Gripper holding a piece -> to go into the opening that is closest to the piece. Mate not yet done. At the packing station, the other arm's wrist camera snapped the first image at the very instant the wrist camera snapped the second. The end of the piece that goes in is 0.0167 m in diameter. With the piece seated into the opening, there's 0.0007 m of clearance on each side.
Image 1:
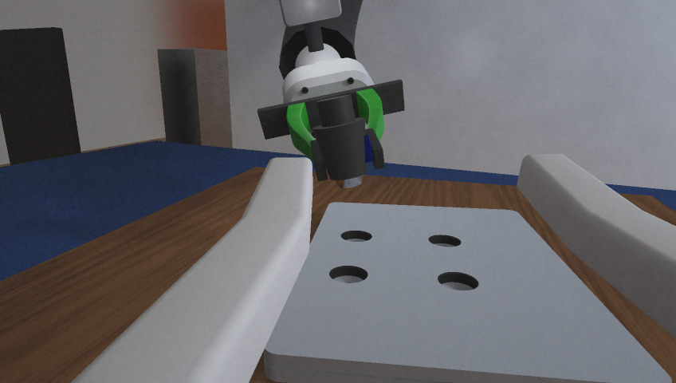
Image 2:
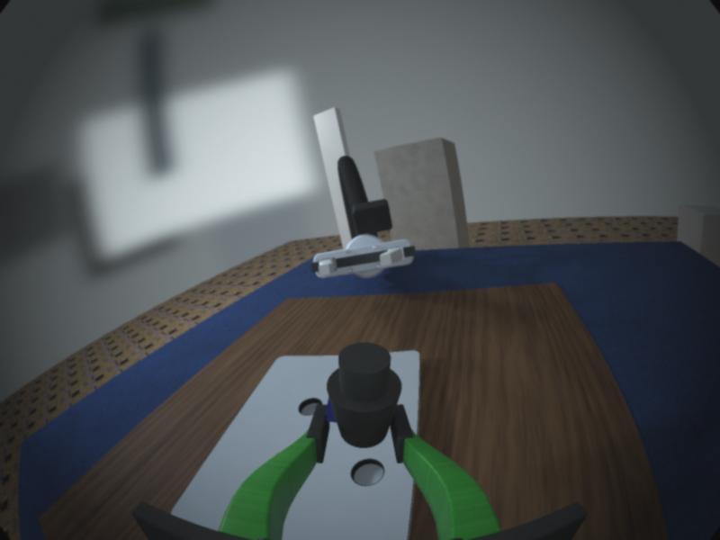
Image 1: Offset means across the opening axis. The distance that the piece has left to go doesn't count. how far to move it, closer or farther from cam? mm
farther, 2.3 mm
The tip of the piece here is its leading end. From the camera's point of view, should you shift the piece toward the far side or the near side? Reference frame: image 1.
The far side
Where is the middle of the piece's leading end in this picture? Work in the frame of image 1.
(350, 184)
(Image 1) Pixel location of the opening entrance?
(356, 235)
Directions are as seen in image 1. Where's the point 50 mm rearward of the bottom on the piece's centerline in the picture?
(334, 100)
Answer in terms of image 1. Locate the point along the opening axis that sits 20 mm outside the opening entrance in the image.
(357, 205)
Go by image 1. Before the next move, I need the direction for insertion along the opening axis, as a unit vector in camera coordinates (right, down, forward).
[-0.01, 0.96, 0.27]
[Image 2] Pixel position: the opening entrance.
(367, 472)
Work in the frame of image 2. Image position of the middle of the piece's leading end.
(363, 436)
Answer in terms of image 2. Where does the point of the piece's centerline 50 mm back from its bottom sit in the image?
(364, 360)
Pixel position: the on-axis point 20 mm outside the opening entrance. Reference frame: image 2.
(360, 454)
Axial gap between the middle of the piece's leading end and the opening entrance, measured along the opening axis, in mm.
33.5 mm
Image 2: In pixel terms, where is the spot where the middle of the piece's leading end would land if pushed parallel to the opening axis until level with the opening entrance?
(375, 468)
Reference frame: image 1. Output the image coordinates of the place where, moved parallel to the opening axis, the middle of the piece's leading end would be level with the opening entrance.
(349, 237)
